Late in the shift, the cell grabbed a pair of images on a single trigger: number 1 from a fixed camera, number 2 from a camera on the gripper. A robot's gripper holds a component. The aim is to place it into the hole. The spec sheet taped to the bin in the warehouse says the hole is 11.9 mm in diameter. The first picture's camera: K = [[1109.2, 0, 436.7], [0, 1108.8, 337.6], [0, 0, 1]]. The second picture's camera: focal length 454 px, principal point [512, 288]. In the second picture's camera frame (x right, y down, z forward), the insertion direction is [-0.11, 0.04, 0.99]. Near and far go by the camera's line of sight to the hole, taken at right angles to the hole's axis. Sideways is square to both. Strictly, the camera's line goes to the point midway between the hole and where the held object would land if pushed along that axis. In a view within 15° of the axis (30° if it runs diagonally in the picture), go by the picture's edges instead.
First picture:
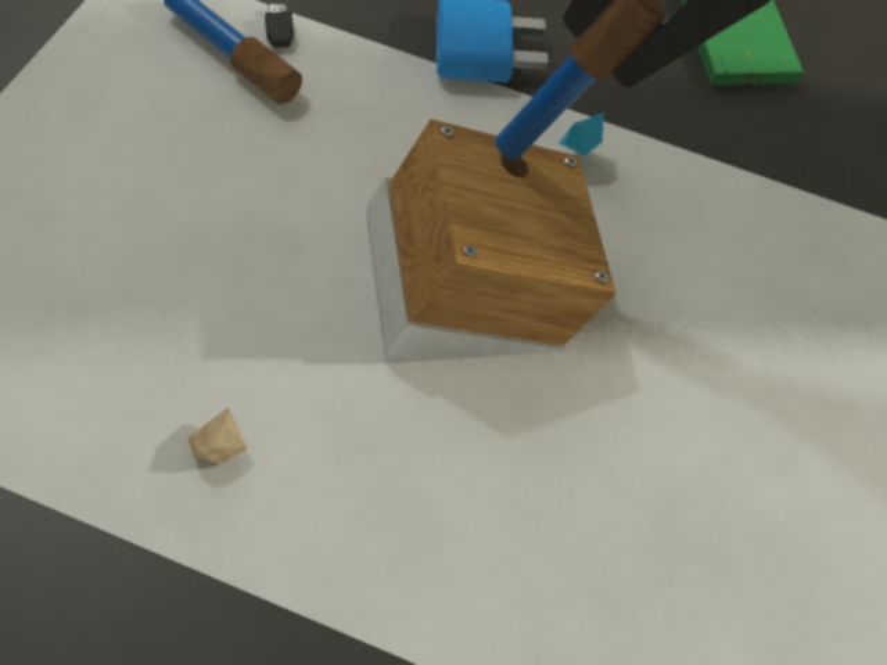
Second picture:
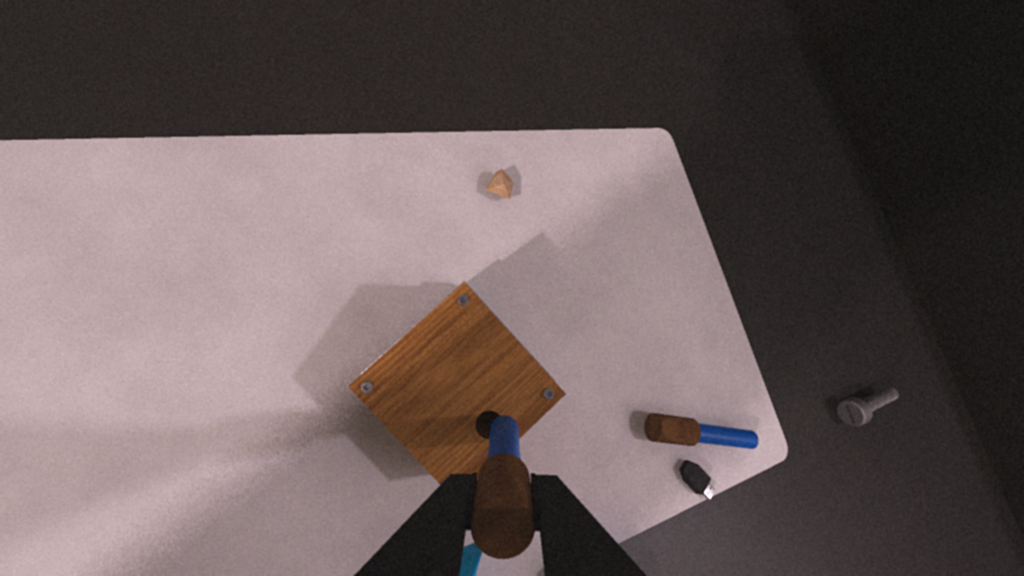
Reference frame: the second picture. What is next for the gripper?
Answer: Swing the component's tail end 6° to the right, pivoting on its tip. Move the component 5.7 mm to the left and 2.8 mm toward the viewer. Then guide it straight in.
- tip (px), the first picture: [507, 148]
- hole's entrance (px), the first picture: [514, 165]
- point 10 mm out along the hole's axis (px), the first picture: [528, 147]
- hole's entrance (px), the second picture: [489, 424]
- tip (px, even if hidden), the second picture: [504, 428]
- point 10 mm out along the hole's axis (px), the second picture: [490, 431]
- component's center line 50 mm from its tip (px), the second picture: [503, 481]
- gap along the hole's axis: 2.6 mm
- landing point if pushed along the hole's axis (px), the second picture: [504, 427]
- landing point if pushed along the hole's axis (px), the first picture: [503, 152]
